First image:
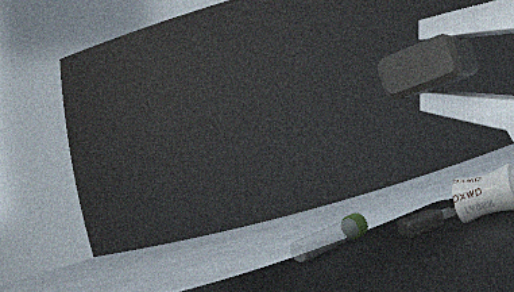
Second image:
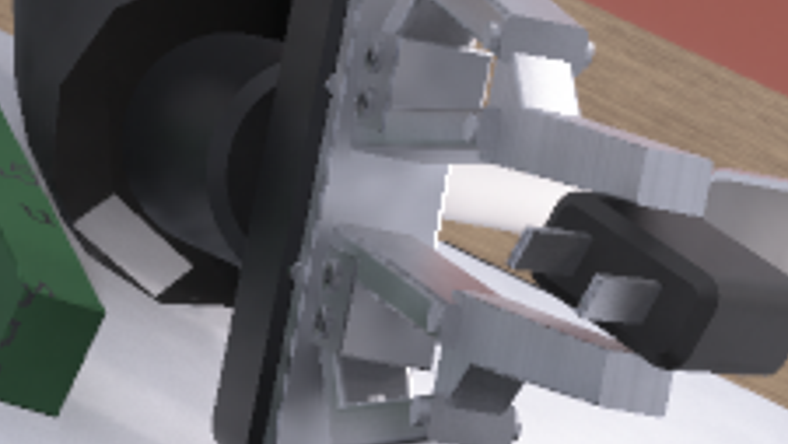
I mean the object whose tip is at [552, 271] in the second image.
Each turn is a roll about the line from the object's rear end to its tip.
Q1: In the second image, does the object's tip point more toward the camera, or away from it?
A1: Toward

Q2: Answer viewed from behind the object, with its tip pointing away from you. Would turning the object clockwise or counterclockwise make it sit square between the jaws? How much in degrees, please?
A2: 19.8° clockwise

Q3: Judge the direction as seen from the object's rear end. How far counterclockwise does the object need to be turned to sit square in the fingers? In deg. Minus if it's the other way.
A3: -19.8
